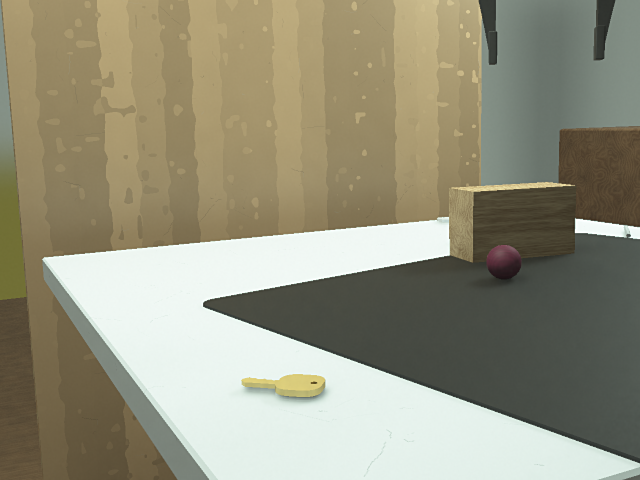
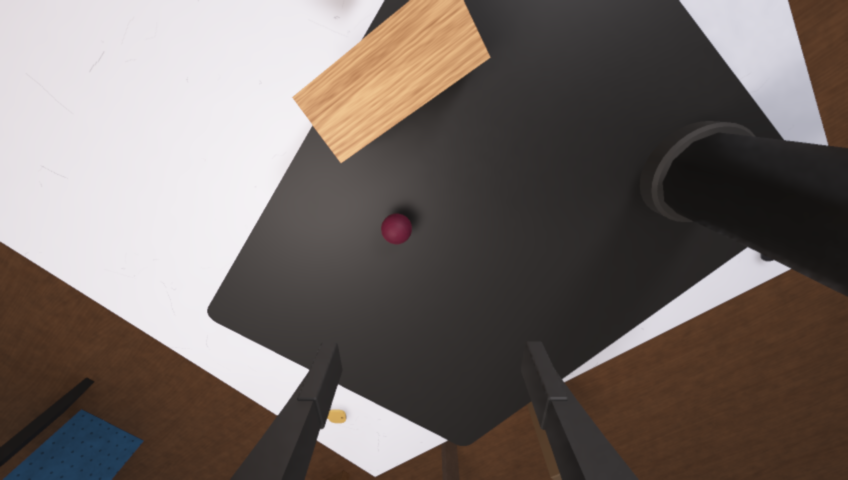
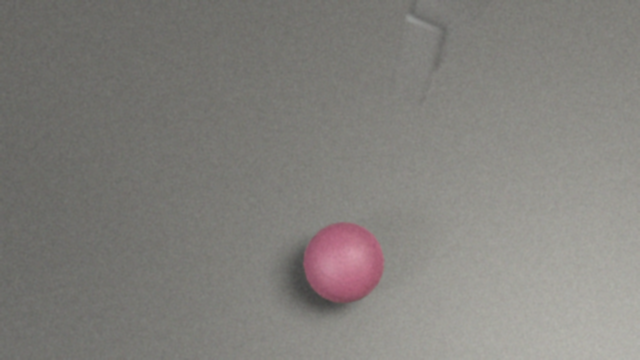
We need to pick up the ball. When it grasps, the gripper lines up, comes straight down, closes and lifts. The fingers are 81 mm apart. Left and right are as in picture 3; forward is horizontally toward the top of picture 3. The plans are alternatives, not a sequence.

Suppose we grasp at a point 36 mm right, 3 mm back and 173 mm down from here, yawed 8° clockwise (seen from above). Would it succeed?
Yes.

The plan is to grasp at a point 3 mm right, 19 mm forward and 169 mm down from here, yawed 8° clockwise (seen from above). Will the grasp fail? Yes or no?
Yes

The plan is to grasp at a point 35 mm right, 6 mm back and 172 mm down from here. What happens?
It's held firmly, and lifts cleanly.
